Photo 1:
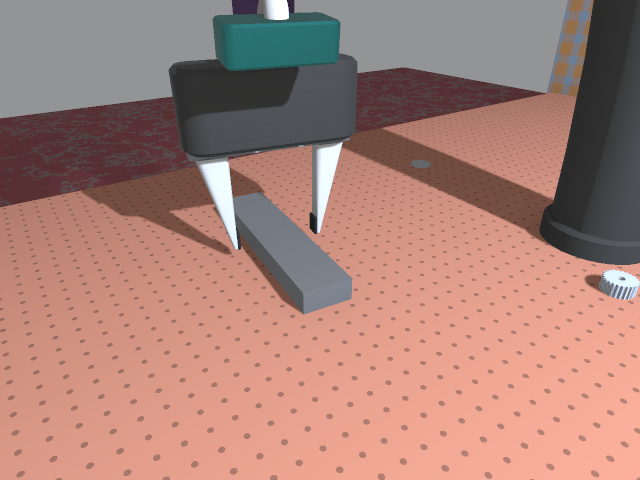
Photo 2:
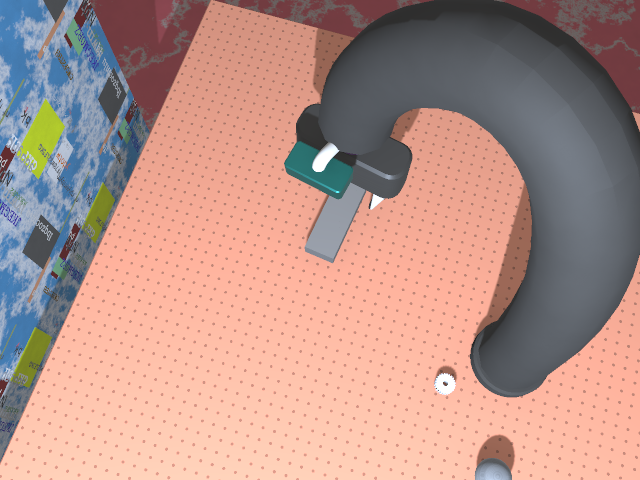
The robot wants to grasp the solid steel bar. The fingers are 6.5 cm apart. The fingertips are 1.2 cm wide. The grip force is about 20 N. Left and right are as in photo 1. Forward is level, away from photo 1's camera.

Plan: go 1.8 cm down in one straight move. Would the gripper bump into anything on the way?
Yes.
